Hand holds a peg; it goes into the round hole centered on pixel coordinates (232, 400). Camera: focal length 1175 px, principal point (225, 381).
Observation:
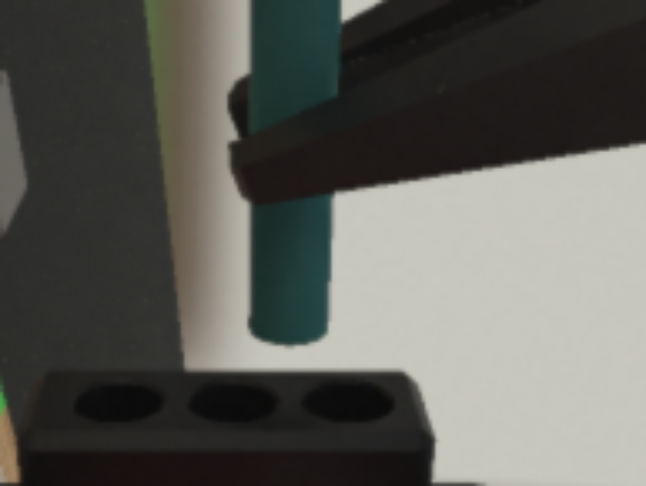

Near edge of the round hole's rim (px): (231, 421)
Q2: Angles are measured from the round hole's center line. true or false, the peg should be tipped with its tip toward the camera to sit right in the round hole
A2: true
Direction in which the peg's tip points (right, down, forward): [0.01, 0.87, 0.48]
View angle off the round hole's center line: 62 deg
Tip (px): (288, 327)
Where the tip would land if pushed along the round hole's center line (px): (287, 385)
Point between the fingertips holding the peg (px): (234, 142)
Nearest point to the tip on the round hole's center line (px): (232, 341)
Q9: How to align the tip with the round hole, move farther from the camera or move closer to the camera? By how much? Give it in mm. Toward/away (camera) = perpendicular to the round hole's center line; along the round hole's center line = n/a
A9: Closer, 5 mm
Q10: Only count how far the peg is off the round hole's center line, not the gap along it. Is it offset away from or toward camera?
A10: Away
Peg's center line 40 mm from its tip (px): (295, 22)
